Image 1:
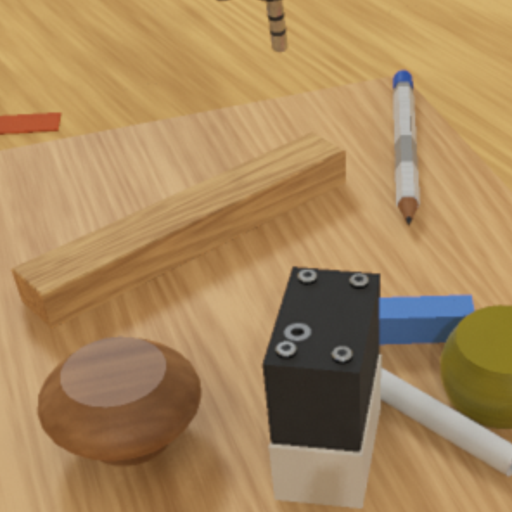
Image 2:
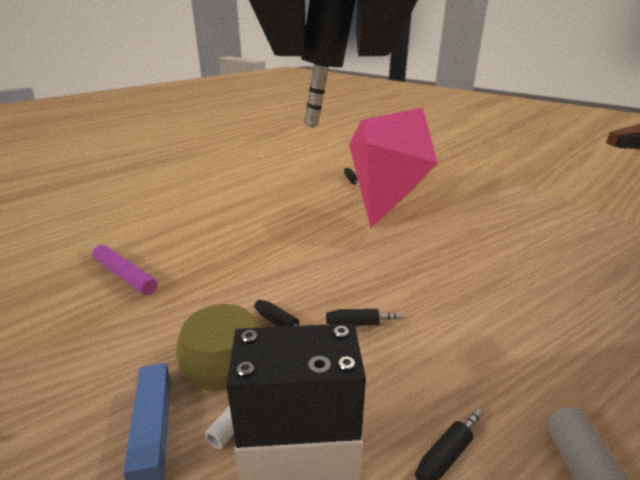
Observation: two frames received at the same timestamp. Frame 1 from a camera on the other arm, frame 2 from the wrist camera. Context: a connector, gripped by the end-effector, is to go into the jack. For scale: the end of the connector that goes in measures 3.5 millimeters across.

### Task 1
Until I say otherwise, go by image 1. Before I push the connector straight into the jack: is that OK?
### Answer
Not yet. Swing the connector's tail end 3 deg right and 10 deg to the far side, pivoting on its tip. Move the connector 0.5 mm left and 1.9 mm to the near side. Then push it straight in.
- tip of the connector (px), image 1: (280, 49)
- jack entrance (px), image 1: (297, 332)
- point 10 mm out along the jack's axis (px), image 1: (295, 302)
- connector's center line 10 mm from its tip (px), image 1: (274, 6)
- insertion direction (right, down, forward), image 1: [0.00, 0.68, 0.73]
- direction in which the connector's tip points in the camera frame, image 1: [0.03, 0.54, 0.84]
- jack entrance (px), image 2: (319, 364)
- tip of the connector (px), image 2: (310, 125)
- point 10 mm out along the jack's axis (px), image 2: (319, 340)
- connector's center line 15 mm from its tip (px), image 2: (322, 57)
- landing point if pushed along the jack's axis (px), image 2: (313, 364)
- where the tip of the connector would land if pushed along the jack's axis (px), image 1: (299, 327)
